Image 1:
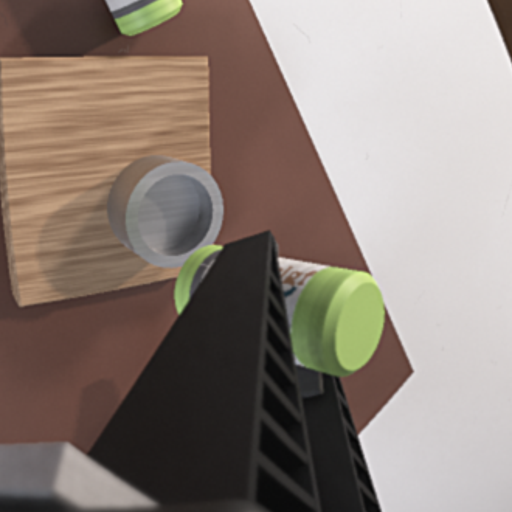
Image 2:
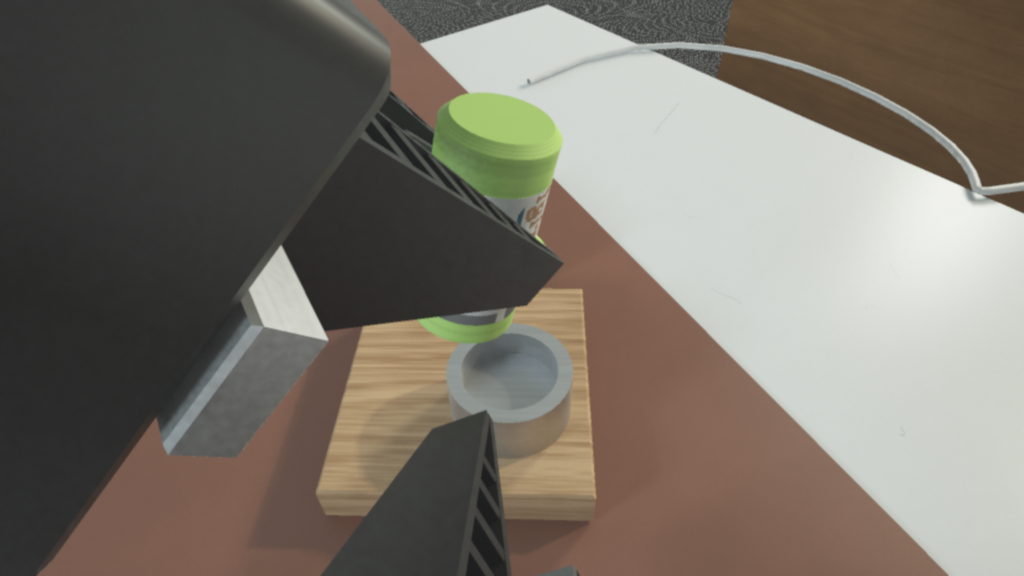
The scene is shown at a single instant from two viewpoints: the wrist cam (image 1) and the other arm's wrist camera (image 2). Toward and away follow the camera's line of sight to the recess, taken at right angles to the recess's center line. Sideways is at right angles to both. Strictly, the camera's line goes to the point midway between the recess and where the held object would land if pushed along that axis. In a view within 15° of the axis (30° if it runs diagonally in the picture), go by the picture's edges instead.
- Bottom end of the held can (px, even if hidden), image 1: (204,286)
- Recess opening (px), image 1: (176,215)
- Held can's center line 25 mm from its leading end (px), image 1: (271,305)
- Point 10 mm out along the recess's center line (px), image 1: (190,222)
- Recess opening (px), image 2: (509,369)
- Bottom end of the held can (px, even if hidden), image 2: (461,312)
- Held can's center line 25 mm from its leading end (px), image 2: (479,229)
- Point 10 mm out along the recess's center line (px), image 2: (508,347)
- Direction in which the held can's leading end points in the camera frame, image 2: [-0.20, 0.75, 0.63]
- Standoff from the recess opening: 36.0 mm
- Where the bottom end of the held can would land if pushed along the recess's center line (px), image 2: (471,401)
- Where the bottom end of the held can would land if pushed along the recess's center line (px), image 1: (151,252)

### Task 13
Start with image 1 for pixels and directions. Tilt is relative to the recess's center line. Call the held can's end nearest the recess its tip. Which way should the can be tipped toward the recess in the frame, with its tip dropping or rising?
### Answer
rising

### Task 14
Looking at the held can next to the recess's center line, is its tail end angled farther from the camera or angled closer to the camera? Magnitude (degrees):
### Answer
9 deg farther

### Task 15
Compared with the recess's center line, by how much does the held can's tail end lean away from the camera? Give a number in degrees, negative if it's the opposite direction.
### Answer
+9

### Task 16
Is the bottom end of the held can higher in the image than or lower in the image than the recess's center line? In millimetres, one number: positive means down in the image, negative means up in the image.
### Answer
+15.3

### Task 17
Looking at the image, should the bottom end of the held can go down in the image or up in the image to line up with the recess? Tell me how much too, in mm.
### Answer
15.3 mm up

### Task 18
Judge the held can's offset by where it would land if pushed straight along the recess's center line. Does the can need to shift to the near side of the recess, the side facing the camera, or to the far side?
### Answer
far
